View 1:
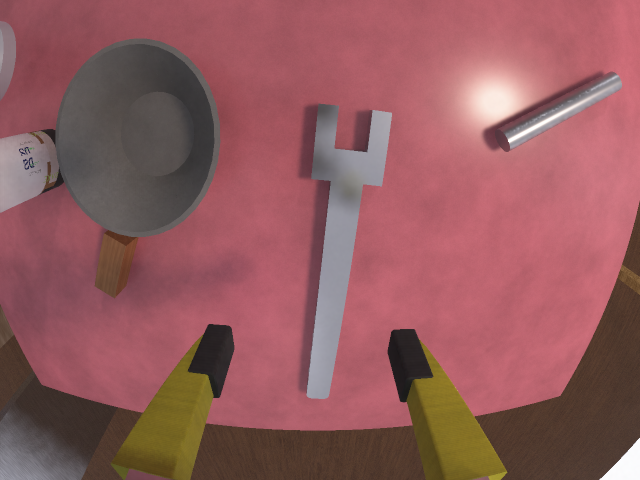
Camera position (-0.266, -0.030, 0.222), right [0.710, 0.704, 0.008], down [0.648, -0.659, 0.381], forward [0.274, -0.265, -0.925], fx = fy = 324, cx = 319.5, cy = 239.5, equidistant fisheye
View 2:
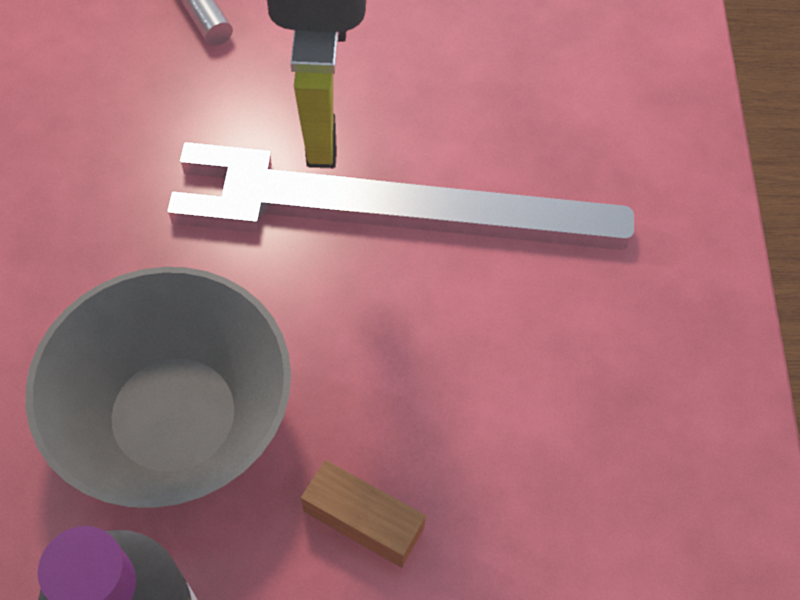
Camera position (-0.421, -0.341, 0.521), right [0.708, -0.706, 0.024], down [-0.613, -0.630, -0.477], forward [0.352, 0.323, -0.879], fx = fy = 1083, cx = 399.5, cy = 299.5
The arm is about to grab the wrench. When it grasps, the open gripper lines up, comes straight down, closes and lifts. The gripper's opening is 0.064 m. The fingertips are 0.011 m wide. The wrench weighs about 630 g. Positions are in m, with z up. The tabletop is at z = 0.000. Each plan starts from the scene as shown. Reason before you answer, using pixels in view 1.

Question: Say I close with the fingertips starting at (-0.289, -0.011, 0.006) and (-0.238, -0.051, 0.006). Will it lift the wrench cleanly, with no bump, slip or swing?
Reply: Open fingertips: (312, 70) and (324, 164)
Their height above the table: 0.006 m
Way in: a finger hits the wrench at (315, 168).
Answer: No.

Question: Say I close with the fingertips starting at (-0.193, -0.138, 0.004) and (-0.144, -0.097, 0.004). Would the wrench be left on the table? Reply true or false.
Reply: Open fingertips: (286, 285) and (367, 291)
Their height above the table: 0.004 m
Way in: clear.
The fingers overlap it by 0.009 m from their tips.
Width at the pads: 0.021 m
Once gripped, the pads press on it head-on.
Weight: about 630 g
Center of mass: (334, 269), 0.019 m horizontally from the middle of where it's gripped
The pads can hold that.
Answer: false

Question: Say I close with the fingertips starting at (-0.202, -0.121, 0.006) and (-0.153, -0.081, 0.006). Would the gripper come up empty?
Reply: Open fingertips: (292, 265) and (376, 272)
Their height above the table: 0.006 m
Way in: clear.
The fingers overlap it by 0.007 m from their tips.
Width at the pads: 0.021 m
Once gripped, the pads press on it head-on.
Weight: about 630 g
Center of mass: (334, 269), 0.000 m horizontally from the middle of where it's gripped
The pads can hold that.
Answer: No

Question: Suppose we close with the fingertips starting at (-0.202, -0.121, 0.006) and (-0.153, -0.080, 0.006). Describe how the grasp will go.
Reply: Open fingertips: (292, 265) and (376, 272)
Their height above the table: 0.006 m
Way in: clear.
The fingers overlap it by 0.006 m from their tips.
Width at the pads: 0.021 m
Once gripped, the pads press on it head-on.
Weight: about 630 g
Center of mass: (334, 269), 0.000 m horizontally from the middle of where it's gripped
The pads can hold that.
Answer: It's held firmly, and lifts cleanly.
